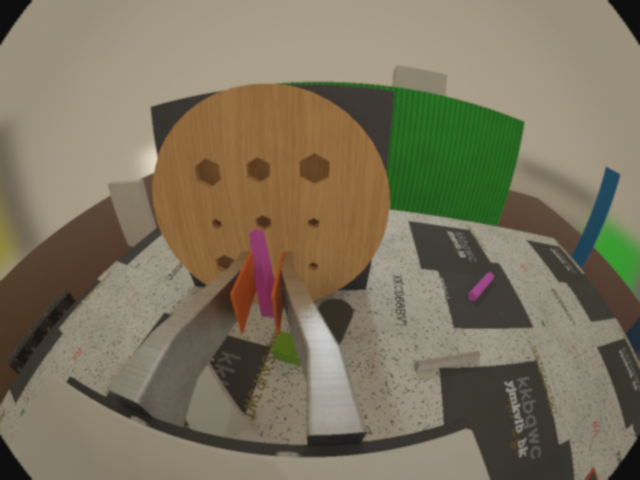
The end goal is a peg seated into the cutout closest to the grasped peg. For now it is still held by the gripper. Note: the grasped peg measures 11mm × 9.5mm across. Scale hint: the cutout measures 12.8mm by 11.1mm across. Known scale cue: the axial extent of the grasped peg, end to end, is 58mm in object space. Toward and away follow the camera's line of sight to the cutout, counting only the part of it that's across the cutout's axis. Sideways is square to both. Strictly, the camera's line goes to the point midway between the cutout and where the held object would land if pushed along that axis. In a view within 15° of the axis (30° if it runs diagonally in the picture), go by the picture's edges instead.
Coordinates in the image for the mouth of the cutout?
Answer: (263, 223)
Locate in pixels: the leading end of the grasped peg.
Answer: (256, 235)
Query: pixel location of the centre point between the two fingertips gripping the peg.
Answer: (268, 270)
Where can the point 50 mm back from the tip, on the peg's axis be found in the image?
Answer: (268, 297)
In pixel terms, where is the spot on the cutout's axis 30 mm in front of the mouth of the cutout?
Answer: (254, 247)
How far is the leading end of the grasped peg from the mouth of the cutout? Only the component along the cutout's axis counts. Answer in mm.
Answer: 20.7 mm
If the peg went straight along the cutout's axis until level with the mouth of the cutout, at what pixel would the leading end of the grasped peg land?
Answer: (262, 220)
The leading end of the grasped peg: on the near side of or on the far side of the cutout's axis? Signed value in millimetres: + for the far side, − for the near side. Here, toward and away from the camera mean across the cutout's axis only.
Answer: -2.4
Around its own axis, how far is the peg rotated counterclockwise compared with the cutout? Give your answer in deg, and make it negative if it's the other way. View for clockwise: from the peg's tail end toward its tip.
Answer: 0
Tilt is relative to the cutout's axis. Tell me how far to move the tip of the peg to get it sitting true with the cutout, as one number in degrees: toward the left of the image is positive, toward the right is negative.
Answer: -17°
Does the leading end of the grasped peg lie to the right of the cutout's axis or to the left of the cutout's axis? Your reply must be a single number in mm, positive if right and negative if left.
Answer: -1.0
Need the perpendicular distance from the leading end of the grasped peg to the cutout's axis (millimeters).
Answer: 2.6 mm
